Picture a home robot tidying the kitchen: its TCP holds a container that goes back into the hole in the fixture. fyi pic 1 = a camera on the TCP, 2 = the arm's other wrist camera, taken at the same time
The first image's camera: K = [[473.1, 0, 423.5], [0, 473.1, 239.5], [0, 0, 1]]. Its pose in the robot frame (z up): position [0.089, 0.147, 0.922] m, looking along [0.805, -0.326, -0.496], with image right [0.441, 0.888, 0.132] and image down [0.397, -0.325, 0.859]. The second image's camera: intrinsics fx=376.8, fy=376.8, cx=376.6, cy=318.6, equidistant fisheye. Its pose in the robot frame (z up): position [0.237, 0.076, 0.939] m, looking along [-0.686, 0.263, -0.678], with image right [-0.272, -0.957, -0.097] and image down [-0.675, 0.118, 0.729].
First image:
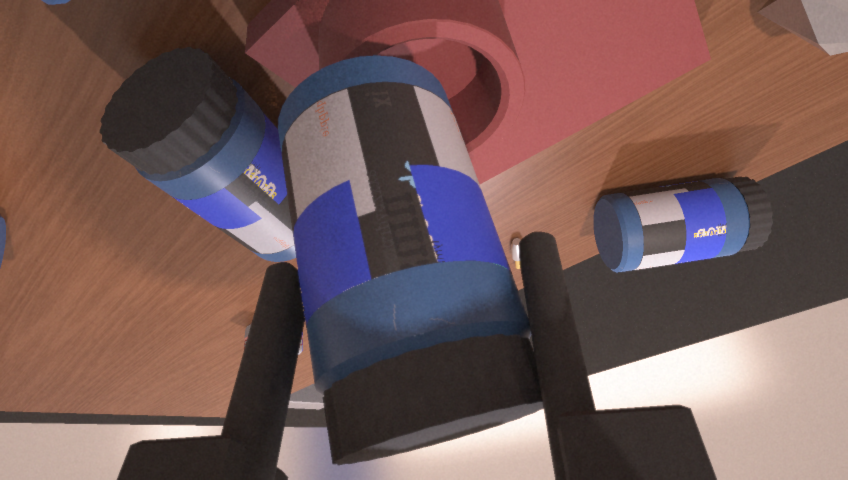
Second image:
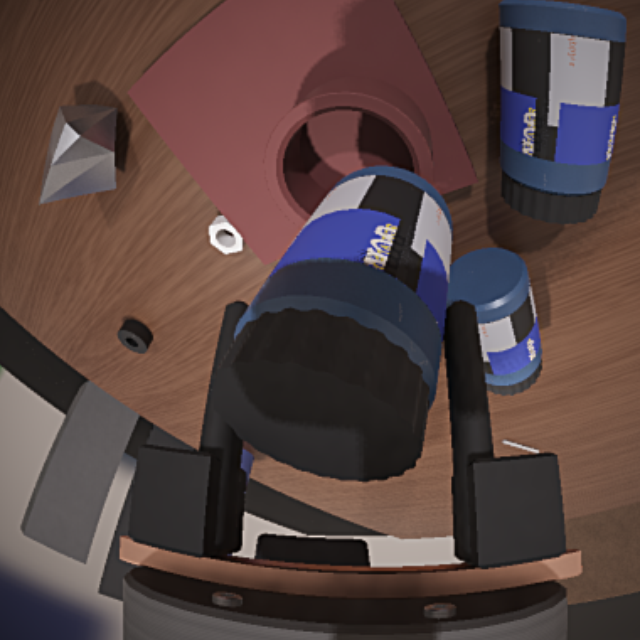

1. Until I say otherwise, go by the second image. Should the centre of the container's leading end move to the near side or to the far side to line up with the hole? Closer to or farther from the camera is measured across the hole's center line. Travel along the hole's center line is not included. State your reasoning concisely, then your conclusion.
The second image: leading end at (386, 225), hole at (346, 175)
The first image: leading end at (364, 119), hole at (424, 112)
Let g be the gap along the axis, d the offset away from the second image's camera, and s the offset to the right in the second image
s ≈ 17.9 mm
In the second image it looks 10.9 mm out along the axis: 0.46 g + 0.88 d - 0.13 s = 10.9
In the first image it looks -1.1 mm out along the axis: 0.71 g - 0.69 d - 0.12 s = -1.1
Solving: g = 10.7 mm, d = 9.5 mm
Answer: near side

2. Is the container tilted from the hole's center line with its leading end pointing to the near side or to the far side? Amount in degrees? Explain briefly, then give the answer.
If it were straight, the container would be seen about 33° from end-on
It's seen about 30° from end-on
Its rear end leans 33 - 30 = 3° to the near side, so its leading end points to the far side
Answer: far side, 3°

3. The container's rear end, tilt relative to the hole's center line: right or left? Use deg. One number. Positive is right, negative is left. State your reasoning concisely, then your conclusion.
Leading end at (386, 225)
50 mm back along its center line: (349, 325)
If it were straight, that would be at (371, 337)
The difference has a component of 24.1 px left
At about 4.11 px/mm, that's 24.1 / 4.11 = 5.9 mm
Its rear end leans asin(5.9 / 50) = 7° that way, so its leading end points right
Answer: -7
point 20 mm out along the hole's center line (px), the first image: (434, 164)
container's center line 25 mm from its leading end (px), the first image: (384, 196)
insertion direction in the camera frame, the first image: [-0.13, -0.86, 0.50]
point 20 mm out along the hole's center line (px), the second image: (335, 203)
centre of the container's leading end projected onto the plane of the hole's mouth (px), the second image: (389, 209)
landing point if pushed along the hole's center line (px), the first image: (362, 91)
